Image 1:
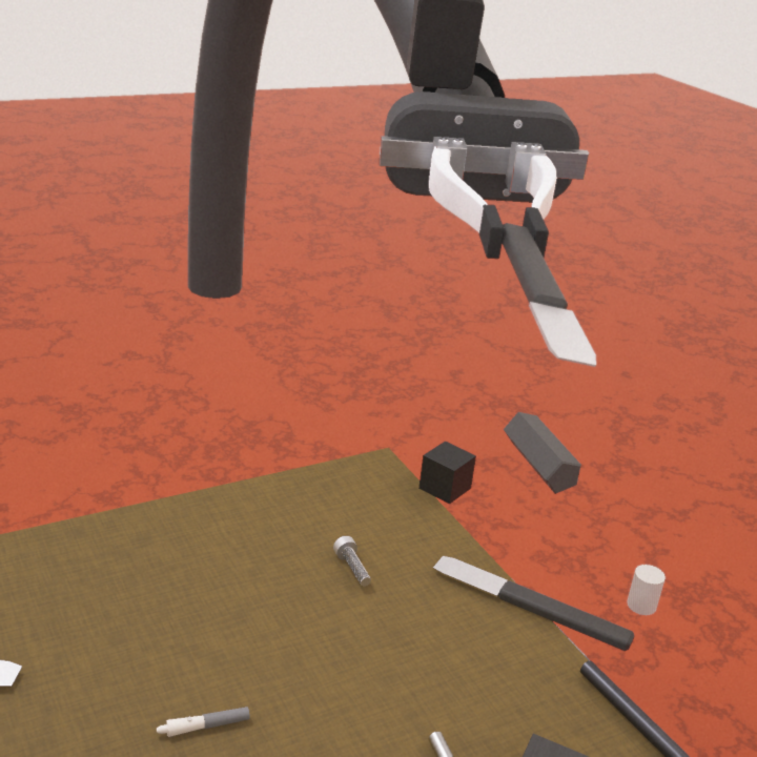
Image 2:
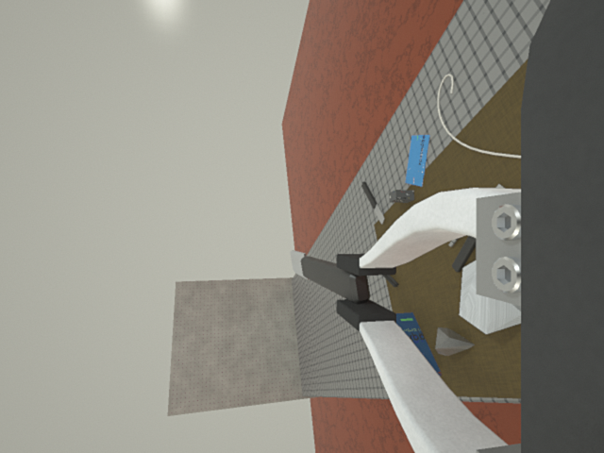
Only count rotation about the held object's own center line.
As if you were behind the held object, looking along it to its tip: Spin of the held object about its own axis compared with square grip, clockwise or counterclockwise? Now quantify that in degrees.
Counterclockwise, 10°
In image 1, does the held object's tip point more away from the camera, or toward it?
Toward
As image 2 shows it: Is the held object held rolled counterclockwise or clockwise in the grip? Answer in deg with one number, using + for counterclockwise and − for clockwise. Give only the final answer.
10
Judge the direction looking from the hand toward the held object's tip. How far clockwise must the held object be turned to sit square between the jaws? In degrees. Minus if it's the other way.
10
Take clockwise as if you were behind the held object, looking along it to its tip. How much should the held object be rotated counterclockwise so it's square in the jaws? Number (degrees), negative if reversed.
-10
